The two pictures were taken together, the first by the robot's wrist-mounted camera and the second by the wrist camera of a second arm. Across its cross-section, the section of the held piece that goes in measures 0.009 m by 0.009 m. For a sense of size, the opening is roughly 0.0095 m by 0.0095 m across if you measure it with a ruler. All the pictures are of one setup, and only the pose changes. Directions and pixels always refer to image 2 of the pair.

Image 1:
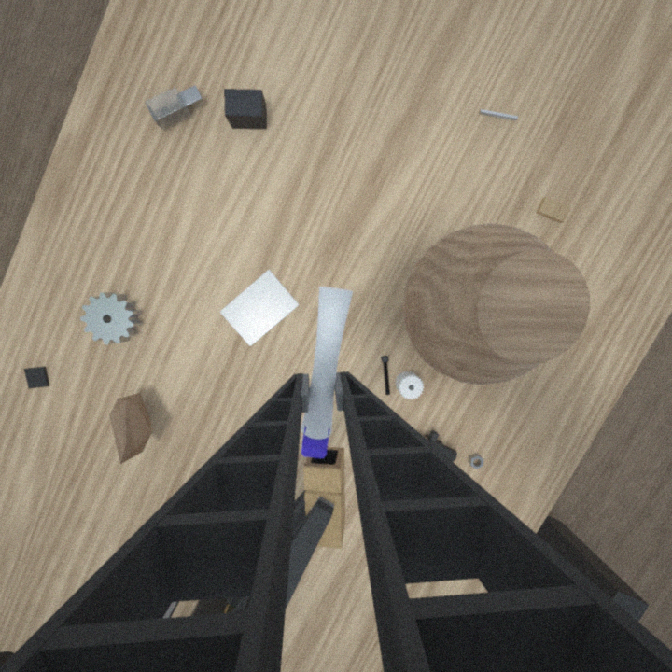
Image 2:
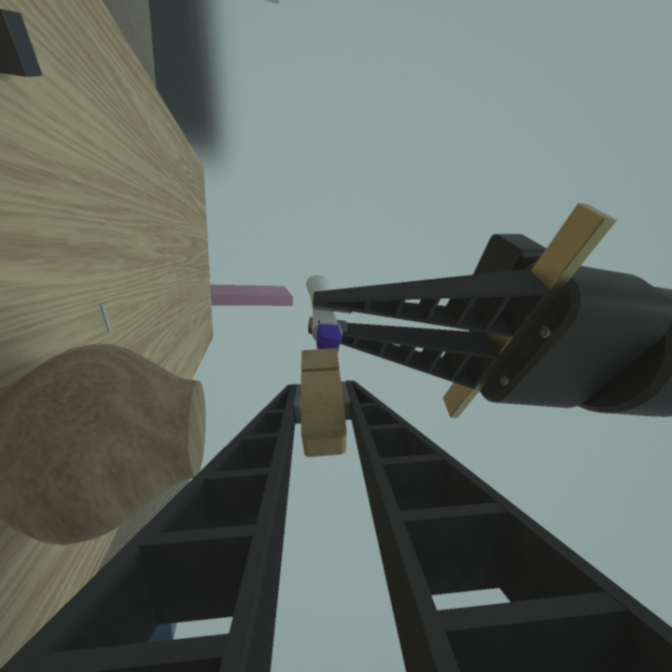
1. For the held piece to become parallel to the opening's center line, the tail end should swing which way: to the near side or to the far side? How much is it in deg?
8.6° to the near side

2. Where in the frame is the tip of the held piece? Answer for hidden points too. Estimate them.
x=329, y=345

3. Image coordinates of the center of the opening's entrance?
x=319, y=360

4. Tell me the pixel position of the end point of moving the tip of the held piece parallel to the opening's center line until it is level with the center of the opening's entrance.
x=330, y=354

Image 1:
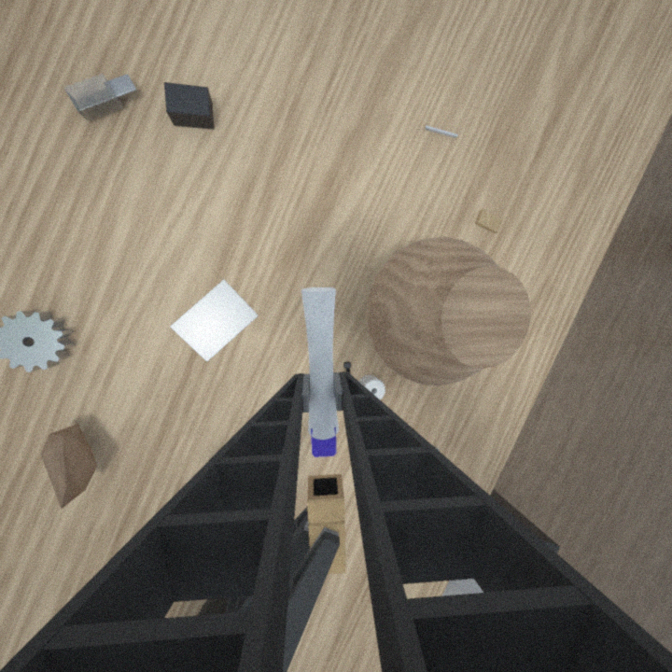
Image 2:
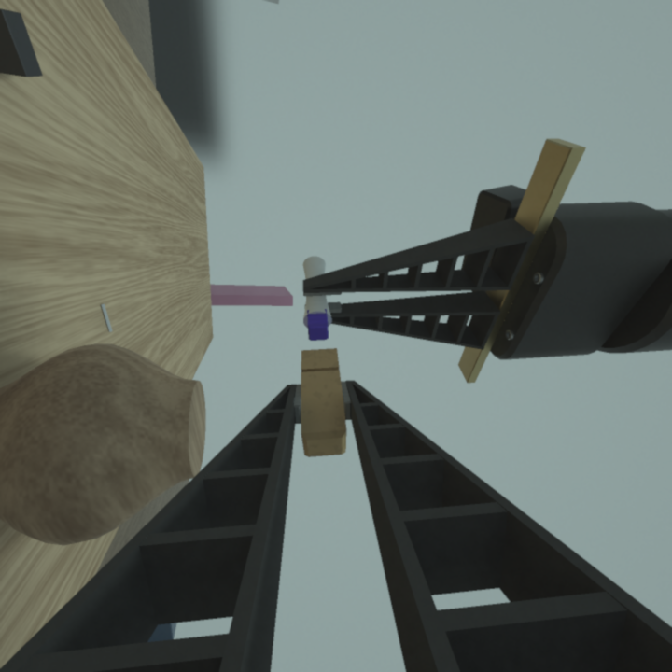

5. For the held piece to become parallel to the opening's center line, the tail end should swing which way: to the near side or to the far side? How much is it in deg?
0.0°

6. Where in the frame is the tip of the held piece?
x=318, y=334

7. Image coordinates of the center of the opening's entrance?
x=319, y=360

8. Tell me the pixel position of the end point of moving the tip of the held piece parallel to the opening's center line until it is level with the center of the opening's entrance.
x=319, y=360
